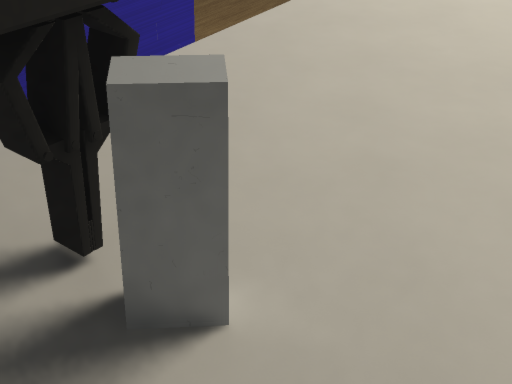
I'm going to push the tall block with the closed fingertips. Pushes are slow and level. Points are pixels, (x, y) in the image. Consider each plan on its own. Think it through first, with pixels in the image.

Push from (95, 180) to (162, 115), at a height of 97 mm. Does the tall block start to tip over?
Center of mass: (173, 198)
The push is 97 mm up, and the edge of the base is 17 mm past the center of mass.
Tipping takes table friction over about 0.2, and most tables have more.
Answer: Yes

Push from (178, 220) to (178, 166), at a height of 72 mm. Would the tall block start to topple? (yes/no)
Center of mass: (173, 198)
The push is 72 mm up, and the edge of the base is 15 mm past the center of mass.
Tipping takes table friction over about 0.2, and most tables have more.
Answer: yes
